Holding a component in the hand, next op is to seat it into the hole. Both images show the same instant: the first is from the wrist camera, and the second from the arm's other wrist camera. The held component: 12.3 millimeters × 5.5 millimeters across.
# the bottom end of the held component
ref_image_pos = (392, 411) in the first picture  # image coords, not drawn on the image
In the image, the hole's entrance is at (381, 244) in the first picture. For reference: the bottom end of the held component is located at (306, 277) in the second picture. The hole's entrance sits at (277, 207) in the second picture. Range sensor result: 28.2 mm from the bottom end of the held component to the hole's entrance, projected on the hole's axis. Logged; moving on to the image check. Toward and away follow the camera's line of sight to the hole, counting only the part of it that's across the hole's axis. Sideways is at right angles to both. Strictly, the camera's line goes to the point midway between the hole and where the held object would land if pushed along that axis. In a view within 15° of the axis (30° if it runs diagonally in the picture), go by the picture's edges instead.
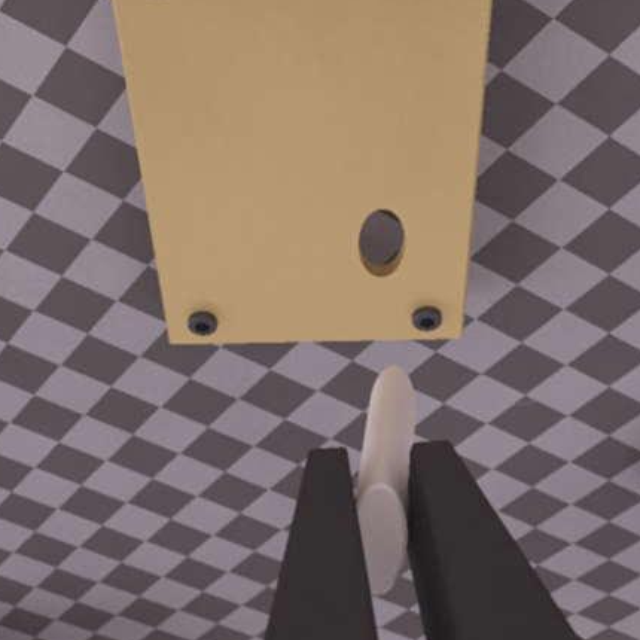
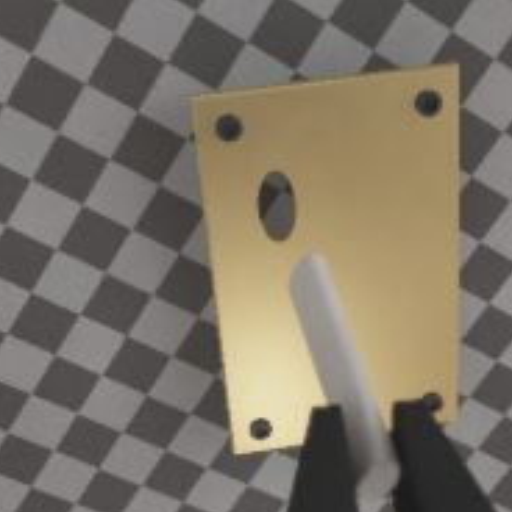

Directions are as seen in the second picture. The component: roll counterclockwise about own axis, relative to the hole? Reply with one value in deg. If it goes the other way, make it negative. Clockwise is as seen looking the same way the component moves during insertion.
-2
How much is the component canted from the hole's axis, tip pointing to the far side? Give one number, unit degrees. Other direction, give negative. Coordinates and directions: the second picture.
-29
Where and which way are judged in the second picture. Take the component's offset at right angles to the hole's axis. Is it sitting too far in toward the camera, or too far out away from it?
Too far in toward the camera
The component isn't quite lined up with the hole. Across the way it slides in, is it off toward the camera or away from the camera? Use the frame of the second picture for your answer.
toward
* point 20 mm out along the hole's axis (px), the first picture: (388, 356)
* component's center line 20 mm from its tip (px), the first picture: (384, 486)
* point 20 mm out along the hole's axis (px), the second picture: (297, 257)
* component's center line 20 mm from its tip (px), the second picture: (349, 400)
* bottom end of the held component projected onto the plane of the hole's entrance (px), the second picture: (276, 203)
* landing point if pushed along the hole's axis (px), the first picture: (382, 247)
